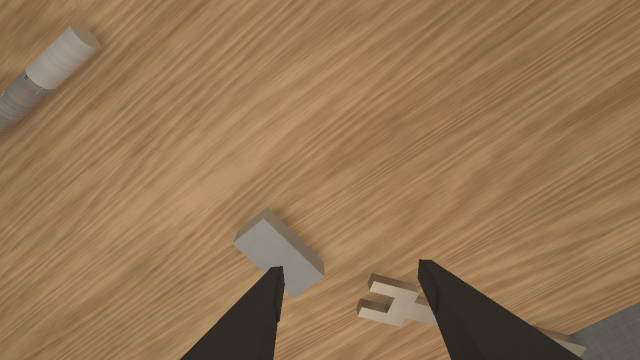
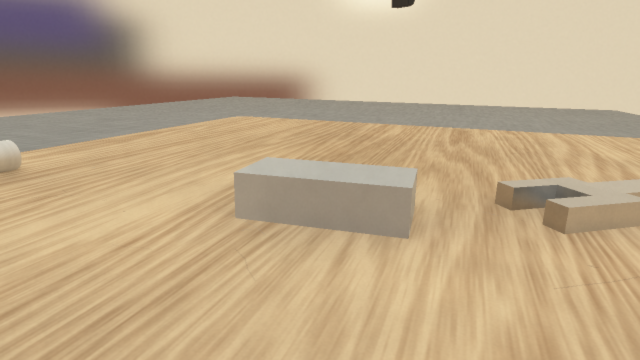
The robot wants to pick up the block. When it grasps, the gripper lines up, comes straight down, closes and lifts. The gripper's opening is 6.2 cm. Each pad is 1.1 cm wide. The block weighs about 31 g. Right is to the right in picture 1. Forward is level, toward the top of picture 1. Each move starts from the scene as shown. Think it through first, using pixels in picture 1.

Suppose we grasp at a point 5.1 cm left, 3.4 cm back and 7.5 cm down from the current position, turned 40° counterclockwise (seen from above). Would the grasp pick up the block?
Open fingertips: (239, 268) and (298, 218)
Their height above the table: 1.3 cm
Way in: clear.
The fingers overlap it by 0.5 cm from their tips.
Width at the pads: 3.0 cm
Once gripped, the pads press on it head-on.
Weight: about 31 g
Center of mass: (280, 253), 1.3 cm horizontally from the middle of where it's gripped
The pads can hold that.
Answer: Yes.

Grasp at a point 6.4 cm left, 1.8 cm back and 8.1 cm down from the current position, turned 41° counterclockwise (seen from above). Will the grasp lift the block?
Open fingertips: (222, 247) and (279, 194)
Their height above the table: 0.7 cm
Way in: clear.
The fingers overlap it by 1.0 cm from their tips.
Width at the pads: 3.0 cm
Once gripped, the pads press on it head-on.
Weight: about 31 g
Center of mass: (280, 253), 3.1 cm horizontally from the middle of where it's gripped
The pads can hold that.
Answer: Yes.

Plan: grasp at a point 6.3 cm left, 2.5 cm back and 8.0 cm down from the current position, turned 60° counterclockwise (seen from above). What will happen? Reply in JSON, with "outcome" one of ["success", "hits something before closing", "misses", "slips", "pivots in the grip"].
Open fingertips: (235, 263) and (268, 196)
Their height above the table: 0.8 cm
Way in: clear.
The fingers overlap it by 0.9 cm from their tips.
Width at the pads: 3.2 cm
Once gripped, the pads press on it about 10° from head-on.
Weight: about 31 g
Center of mass: (280, 253), 2.8 cm horizontally from the middle of where it's gripped
The pads can hold that.
Answer: {"outcome": "success"}

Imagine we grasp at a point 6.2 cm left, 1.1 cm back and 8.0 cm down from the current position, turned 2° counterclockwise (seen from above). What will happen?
Open fingertips: (209, 217) and (295, 209)
Their height above the table: 0.8 cm
Way in: clear.
The fingers overlap it by 1.0 cm from their tips.
They meet a corner or a slope.
That's too steep for friction to hold.
Answer: It slips out as the fingers close.

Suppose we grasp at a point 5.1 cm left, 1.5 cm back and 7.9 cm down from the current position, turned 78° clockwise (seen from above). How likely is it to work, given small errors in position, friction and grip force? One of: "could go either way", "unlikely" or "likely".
Open fingertips: (253, 179) and (280, 254)
Their height above the table: 0.9 cm
Way in: a finger hits the block at (286, 260).
Answer: unlikely
